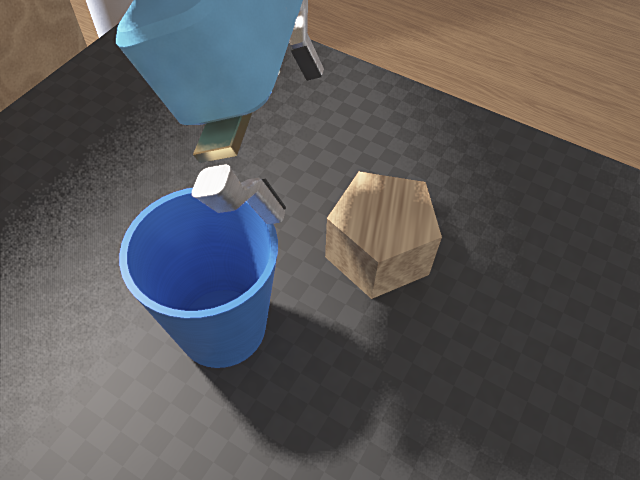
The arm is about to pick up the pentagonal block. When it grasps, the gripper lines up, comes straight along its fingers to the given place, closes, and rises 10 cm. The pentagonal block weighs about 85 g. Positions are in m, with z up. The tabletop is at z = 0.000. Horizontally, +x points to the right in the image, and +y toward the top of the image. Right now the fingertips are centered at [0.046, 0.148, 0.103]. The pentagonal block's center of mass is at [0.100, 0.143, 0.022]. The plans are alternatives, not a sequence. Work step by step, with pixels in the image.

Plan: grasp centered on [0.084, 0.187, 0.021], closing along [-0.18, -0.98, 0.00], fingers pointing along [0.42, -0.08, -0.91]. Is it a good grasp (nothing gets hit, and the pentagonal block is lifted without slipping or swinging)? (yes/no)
Open fingertips: [343, 238] and [364, 132]
Their height above the table: 0.021 m
Way in: a finger hits the pentagonal block at [326, 218].
Answer: no

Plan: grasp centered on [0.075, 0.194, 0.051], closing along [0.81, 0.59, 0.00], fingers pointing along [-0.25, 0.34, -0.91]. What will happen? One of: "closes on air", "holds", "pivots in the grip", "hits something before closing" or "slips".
Open fingertips: [283, 175] and [399, 113]
Their height above the table: 0.051 m
Way in: clear.
Between the pads: nothing. They close 0.016 m to the side of it.
Answer: closes on air

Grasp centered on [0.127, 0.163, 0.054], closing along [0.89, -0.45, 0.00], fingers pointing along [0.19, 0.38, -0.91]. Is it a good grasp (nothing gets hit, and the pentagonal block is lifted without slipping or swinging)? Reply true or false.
Open fingertips: [358, 151] and [503, 207]
Their height above the table: 0.054 m
Way in: clear.
Between the pads: nothing. They close 0.008 m short of it.
Answer: false

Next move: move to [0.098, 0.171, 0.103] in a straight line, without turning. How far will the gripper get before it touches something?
Path of the gripper's tip: [297, 138] to [390, 108]
Height above the table: 0.103 m to 0.103 m
Nothing is in the way.
Answer: All the way

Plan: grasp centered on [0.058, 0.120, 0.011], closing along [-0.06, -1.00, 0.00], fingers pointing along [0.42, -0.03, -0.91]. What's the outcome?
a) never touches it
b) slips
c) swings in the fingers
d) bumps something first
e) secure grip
Open fingertips: [311, 341] and [321, 212]
Their height above the table: 0.011 m
Way in: a finger hits the cup at [251, 292].
Answer: d
